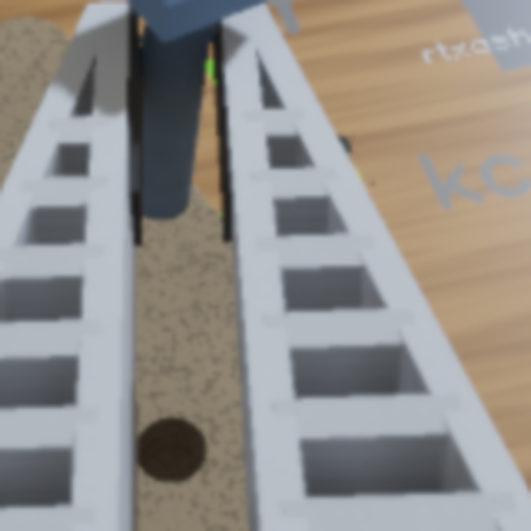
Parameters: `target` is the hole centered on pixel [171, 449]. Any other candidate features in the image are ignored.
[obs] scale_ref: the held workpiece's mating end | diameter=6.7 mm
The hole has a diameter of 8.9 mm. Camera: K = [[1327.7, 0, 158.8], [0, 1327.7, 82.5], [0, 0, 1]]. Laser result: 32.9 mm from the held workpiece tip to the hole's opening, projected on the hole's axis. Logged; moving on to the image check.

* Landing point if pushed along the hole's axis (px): (170, 362)
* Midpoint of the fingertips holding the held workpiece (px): (175, 28)
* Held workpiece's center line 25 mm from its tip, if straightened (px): (148, 41)
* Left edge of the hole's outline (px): (134, 452)
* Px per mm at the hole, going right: 8.2
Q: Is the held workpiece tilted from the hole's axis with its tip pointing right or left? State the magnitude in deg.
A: Left, 6 degrees
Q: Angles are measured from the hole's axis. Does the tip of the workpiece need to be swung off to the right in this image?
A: Yes.
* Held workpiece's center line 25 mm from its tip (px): (176, 40)
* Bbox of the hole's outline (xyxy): [135, 417, 207, 483]
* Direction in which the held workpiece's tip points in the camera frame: [-0.07, 0.70, 0.72]
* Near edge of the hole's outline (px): (173, 483)
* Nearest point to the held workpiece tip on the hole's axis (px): (159, 293)
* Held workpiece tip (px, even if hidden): (159, 202)
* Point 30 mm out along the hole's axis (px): (160, 309)
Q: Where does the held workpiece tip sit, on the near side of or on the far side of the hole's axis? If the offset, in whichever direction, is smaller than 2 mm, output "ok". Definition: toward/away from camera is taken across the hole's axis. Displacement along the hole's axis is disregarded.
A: Far side
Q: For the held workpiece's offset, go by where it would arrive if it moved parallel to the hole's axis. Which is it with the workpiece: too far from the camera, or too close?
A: Too far from the camera, 12 mm.
